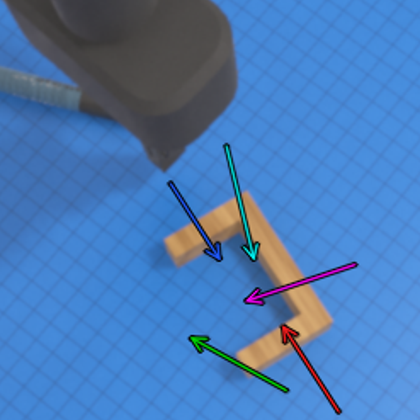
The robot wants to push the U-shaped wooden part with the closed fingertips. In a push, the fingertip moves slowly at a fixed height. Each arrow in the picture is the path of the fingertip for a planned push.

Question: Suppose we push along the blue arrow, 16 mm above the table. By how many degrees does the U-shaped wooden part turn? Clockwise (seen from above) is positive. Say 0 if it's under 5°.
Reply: -15
